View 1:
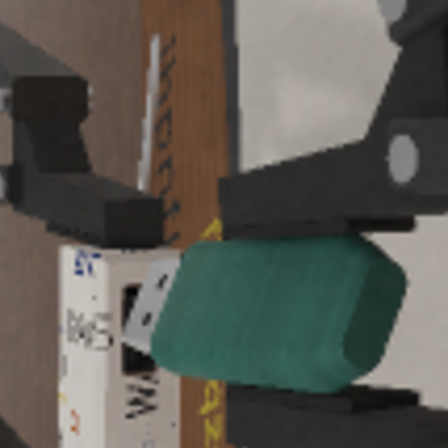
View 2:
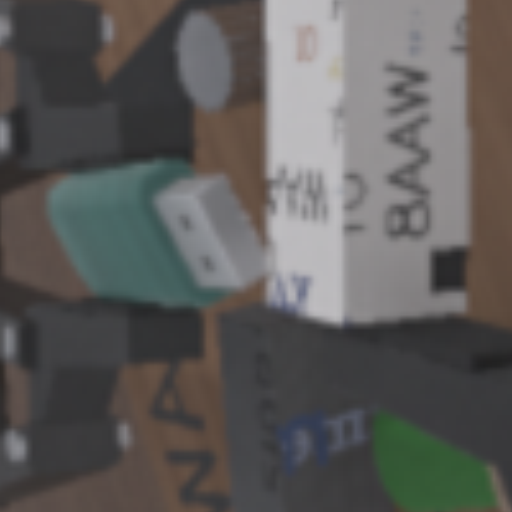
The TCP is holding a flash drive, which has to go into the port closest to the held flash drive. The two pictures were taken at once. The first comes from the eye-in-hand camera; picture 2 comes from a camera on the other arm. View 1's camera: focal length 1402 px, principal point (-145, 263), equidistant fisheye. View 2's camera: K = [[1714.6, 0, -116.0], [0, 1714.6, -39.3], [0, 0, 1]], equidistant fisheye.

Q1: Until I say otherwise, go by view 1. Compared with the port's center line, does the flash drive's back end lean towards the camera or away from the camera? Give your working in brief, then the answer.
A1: Tip at (148, 306)
50 mm back along its center line: (363, 313)
If it were straight, that would be at (338, 363)
The difference has a component of 11.4 px away from the camera
At about 7.79 px/mm, that's 11.4 / 7.79 = 1.5 mm
Its back end leans asin(1.5 / 50) = 2° that way, so its tip points towards the camera
Answer: Away
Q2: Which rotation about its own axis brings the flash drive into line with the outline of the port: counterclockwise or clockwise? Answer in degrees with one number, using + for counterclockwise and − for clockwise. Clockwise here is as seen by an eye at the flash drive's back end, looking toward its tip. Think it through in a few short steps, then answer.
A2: Across its tip, its midline runs from (131, 347) to (164, 266)
Matched to the port, that would run from (149, 350) to (146, 262)
So it's rolled about 27° clockwise
Answer: 27
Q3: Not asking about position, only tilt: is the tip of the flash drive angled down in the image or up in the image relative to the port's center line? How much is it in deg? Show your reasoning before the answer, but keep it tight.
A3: Tip at (148, 306)
50 mm back along its center line: (363, 313)
If it were straight, that would be at (338, 363)
The difference has a component of 55.6 px up in the image
At about 9.57 px/mm, that's 55.6 / 9.57 = 5.8 mm
Its back end leans asin(5.8 / 50) = 7° that way, so its tip points down in the image
Answer: 7 deg down
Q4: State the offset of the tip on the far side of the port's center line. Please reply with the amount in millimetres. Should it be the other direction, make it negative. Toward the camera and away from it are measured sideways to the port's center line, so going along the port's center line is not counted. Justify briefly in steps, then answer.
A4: View 1: tip at (148, 306), port at (139, 330)
View 2: tip at (233, 232), port at (319, 191)
Let g be the gap along the axis, d the offset away from view 1's camera, and s the offset downward in view 1
s ≈ -3.4 mm
In view 1 it looks 0.1 mm out along the axis: 0.42 g + 0.91 d + 0.02 s = 0.1
In view 2 it looks 8.7 mm out along the axis: 0.51 g - 0.76 d + 0.4 s = 8.7
Solving: g = 11.9 mm, d = -5.3 mm
Answer: -5.3
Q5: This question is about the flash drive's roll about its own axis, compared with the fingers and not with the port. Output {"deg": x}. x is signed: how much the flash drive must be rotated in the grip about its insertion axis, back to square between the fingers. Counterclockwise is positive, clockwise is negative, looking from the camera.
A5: {"deg": 27}
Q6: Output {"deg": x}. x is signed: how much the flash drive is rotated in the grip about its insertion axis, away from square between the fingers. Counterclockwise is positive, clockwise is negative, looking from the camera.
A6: {"deg": -27}
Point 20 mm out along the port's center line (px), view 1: (199, 350)
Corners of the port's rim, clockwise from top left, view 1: (124, 287), (156, 286), (155, 371), (123, 373)
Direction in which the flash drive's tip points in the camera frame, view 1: [-0.27, 0.01, 0.96]
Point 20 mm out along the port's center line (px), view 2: (231, 180)
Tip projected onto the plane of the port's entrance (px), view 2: (286, 241)
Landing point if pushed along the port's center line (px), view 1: (115, 297)
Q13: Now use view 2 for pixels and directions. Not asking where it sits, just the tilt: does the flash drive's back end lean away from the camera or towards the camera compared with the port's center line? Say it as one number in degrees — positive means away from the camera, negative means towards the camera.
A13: 5
